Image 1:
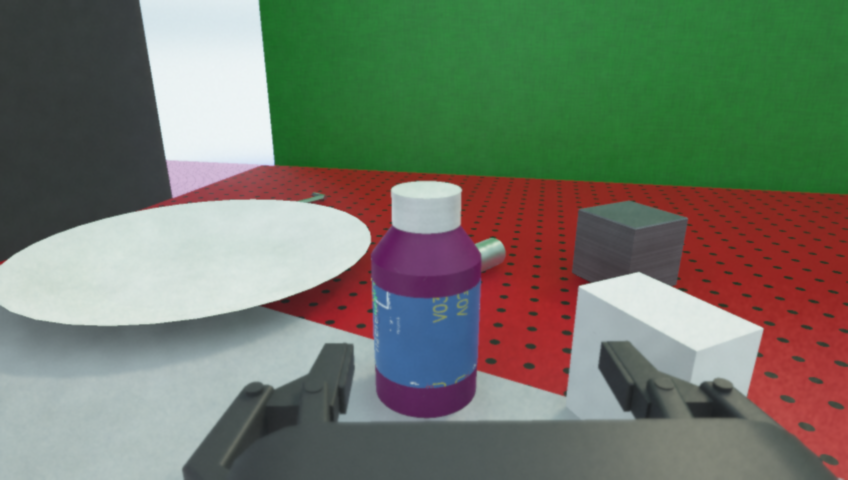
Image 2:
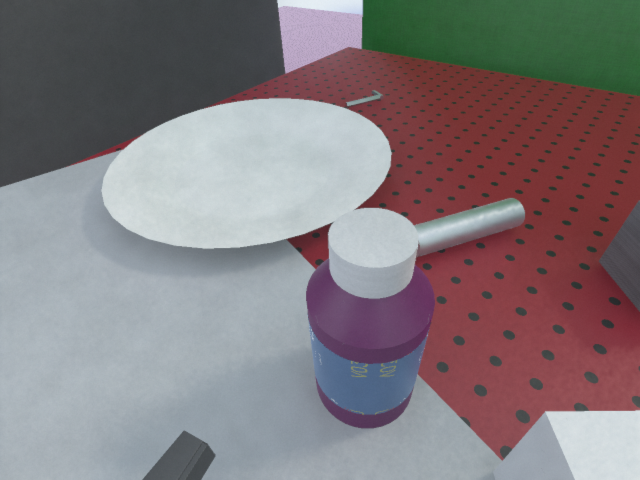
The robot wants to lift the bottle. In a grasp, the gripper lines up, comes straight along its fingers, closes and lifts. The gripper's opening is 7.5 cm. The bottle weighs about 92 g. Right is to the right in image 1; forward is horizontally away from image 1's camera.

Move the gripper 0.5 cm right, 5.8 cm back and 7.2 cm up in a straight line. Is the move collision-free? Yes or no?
Yes
